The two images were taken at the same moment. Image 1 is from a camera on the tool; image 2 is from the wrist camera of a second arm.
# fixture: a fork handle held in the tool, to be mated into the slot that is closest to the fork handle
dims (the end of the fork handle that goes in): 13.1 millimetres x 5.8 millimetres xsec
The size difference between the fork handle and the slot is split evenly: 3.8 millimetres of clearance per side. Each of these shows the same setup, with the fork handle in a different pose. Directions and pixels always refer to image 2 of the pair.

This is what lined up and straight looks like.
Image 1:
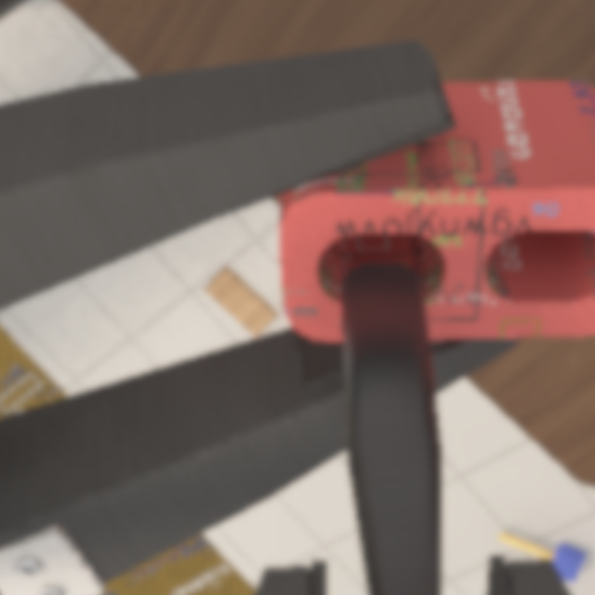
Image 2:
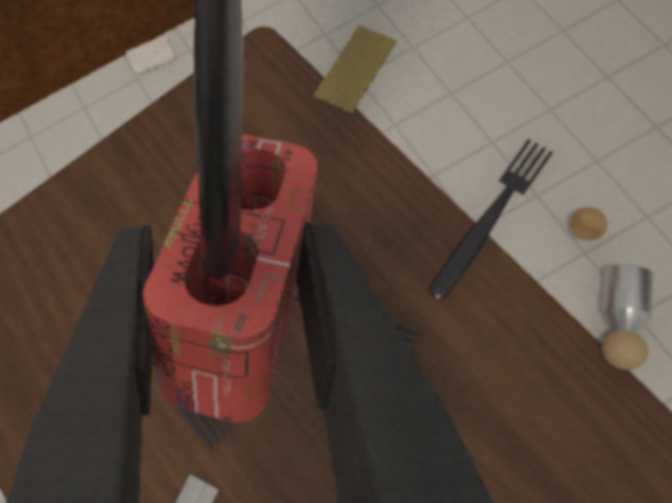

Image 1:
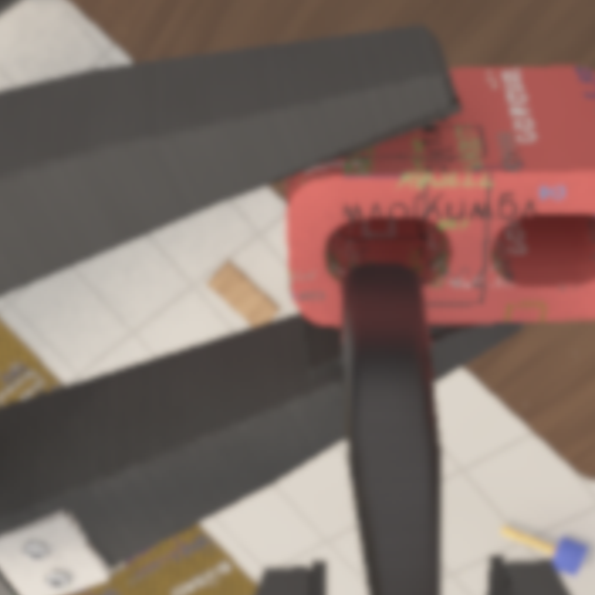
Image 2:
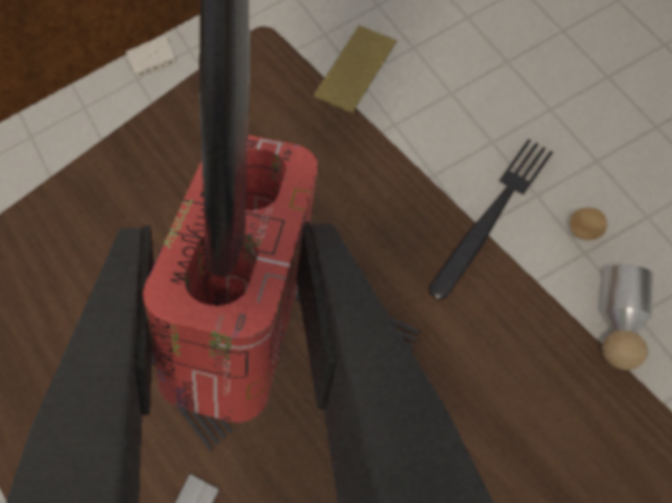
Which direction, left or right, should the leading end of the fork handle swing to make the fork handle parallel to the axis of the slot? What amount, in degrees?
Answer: 0 deg
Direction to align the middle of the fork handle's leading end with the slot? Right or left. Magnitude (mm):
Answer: 0.9 mm left
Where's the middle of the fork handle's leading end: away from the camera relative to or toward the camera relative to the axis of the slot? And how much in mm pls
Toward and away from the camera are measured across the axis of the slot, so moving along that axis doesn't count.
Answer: 1.5 mm toward

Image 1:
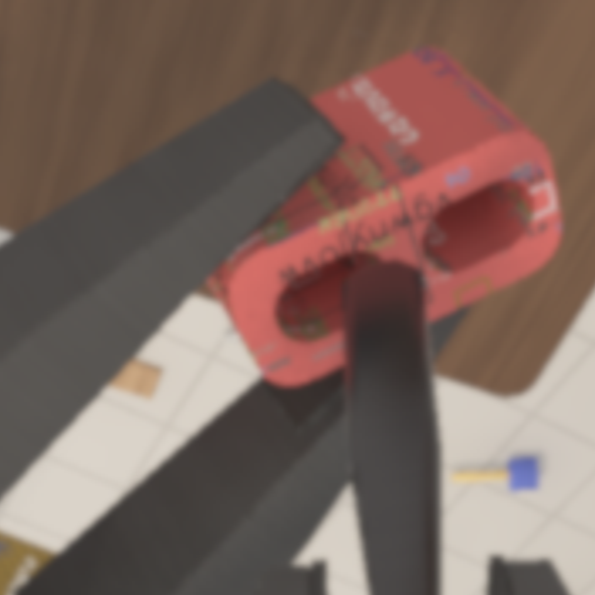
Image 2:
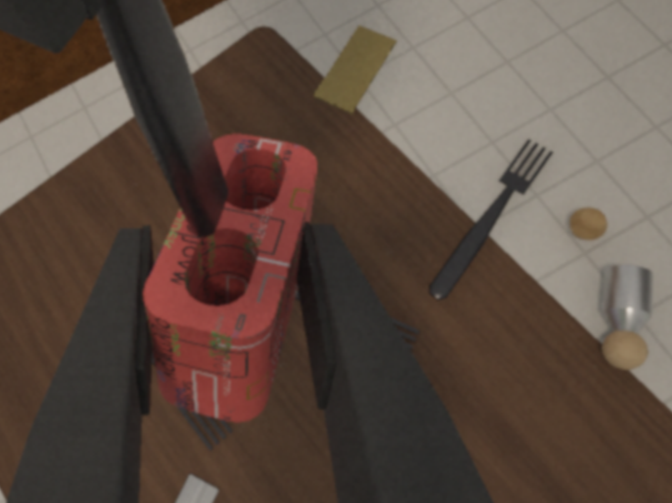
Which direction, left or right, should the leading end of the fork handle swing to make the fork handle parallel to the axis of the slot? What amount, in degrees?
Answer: 9 deg left
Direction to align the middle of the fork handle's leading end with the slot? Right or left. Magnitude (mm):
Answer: 1.7 mm right
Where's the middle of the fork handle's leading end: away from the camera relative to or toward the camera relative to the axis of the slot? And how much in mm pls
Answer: 8.8 mm away

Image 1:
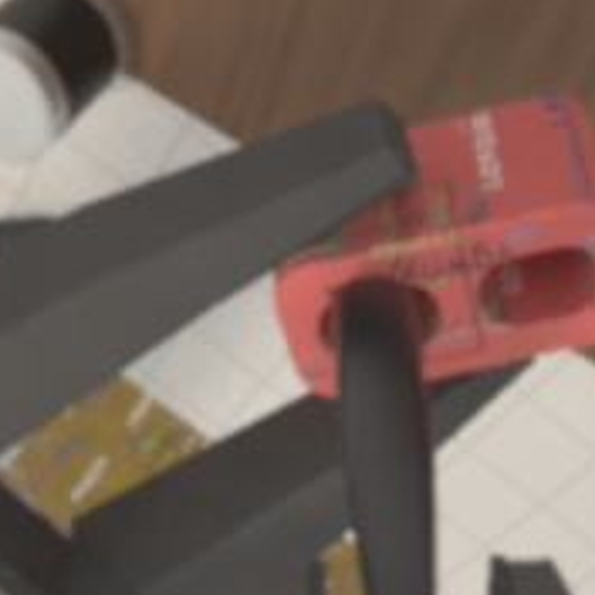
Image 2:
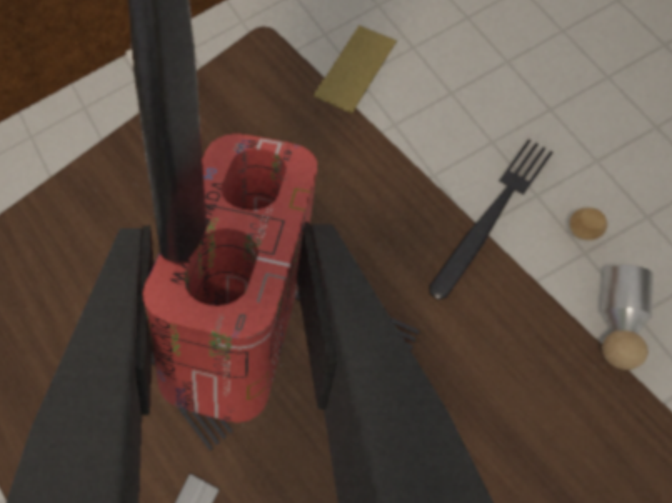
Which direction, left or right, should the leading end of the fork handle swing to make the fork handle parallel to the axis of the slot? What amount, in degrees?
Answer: 1 deg left
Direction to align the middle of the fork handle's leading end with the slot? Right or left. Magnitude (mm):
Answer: 7.4 mm right
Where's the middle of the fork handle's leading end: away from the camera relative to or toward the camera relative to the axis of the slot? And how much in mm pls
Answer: 3.1 mm away
